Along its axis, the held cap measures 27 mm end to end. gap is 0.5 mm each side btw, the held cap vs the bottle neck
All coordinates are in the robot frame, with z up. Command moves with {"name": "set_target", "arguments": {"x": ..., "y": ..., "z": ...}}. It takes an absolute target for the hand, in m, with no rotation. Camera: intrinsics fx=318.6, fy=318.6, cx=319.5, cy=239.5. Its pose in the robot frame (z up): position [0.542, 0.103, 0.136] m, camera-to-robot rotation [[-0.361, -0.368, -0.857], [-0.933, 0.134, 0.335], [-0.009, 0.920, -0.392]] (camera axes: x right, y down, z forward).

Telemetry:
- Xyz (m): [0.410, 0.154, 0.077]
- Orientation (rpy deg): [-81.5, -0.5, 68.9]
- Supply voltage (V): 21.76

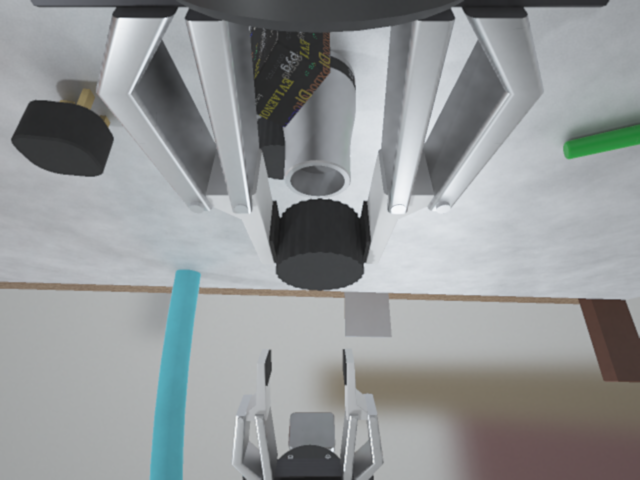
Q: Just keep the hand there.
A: {"name": "set_target", "arguments": {"x": 0.410, "y": 0.154, "z": 0.077}}
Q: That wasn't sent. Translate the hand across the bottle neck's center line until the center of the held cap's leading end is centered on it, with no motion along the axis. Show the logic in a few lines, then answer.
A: Now at [0.410, 0.154, 0.077]
Move by [0.003, 0.001, 0.000]
x: 0.410 + 0.003 = 0.413
y: 0.154 + 0.001 = 0.155
z: 0.077 + 0.000 = 0.077
Answer: {"name": "set_target", "arguments": {"x": 0.413, "y": 0.155, "z": 0.077}}
